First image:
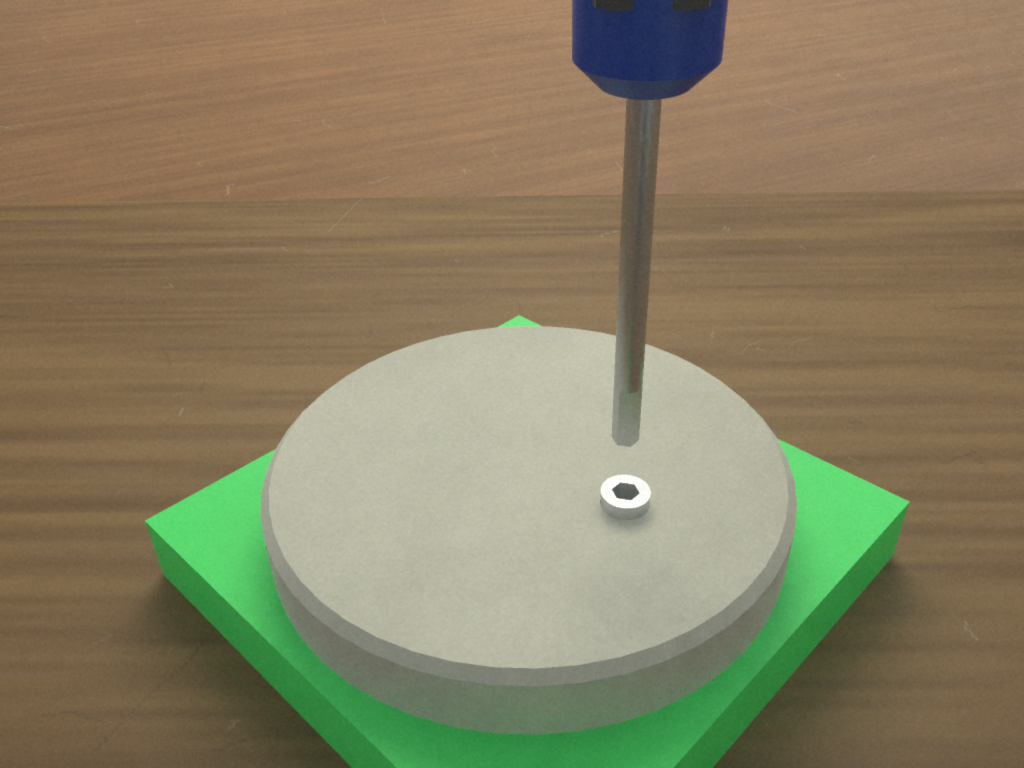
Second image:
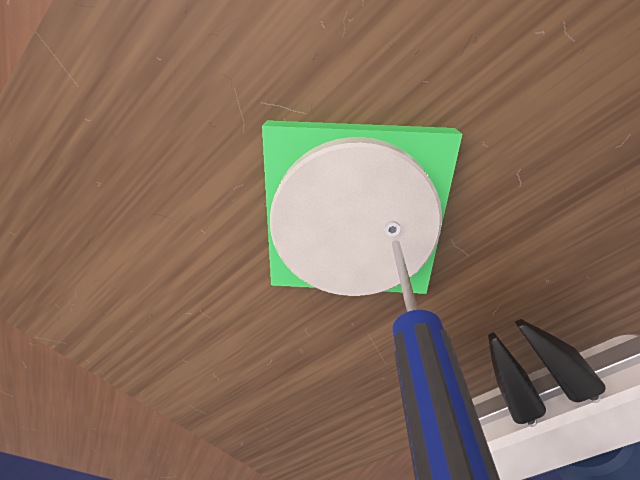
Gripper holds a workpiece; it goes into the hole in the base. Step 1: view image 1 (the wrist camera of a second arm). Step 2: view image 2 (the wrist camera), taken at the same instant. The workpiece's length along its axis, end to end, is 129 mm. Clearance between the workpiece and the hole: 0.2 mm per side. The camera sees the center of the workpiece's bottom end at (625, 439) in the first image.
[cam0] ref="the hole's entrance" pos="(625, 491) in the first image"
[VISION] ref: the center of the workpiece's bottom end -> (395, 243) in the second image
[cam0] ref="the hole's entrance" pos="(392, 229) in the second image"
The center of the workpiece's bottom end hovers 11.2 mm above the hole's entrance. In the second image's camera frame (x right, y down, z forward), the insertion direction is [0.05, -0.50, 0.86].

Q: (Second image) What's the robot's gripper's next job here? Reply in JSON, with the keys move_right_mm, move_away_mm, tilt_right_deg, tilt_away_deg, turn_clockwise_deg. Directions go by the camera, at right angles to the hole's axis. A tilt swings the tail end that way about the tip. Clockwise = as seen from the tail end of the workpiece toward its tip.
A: {"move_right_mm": 0.2, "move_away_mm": -1.4, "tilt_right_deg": 0, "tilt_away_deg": -1, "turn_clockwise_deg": 1}
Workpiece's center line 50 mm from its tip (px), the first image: (643, 103)
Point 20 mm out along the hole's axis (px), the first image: (633, 385)
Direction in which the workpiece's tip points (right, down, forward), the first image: [0.03, 0.81, 0.59]
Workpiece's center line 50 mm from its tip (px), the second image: (414, 317)
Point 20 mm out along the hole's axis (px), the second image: (397, 250)
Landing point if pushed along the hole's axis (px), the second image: (392, 232)
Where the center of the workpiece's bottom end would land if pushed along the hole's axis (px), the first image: (621, 496)
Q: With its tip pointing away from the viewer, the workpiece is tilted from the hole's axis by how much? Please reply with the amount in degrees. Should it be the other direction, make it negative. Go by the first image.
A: +1
